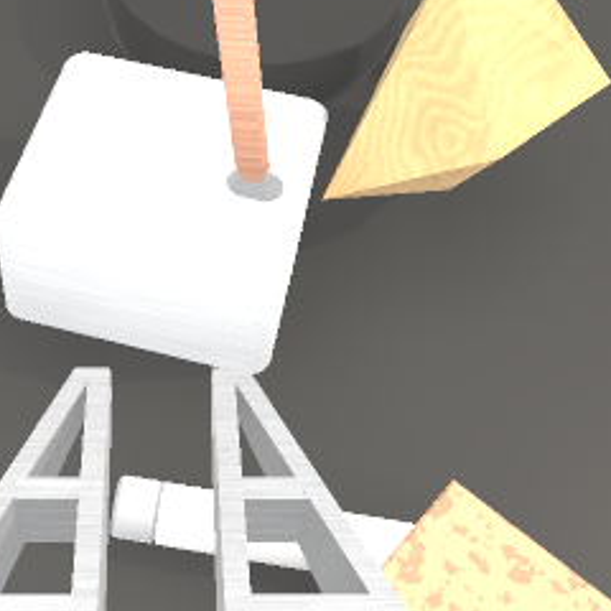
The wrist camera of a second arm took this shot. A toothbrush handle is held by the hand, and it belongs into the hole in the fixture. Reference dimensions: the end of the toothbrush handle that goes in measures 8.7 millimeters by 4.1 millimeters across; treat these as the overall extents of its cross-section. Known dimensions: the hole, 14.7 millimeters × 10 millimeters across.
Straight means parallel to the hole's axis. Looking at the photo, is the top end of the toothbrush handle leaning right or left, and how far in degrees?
Left, 11°

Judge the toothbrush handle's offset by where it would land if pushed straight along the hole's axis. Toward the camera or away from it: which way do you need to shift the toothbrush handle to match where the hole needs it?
Toward

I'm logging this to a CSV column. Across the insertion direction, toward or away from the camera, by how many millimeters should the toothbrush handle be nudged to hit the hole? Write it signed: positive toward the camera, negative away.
1.5

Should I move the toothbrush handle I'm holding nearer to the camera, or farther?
I should move it nearer.
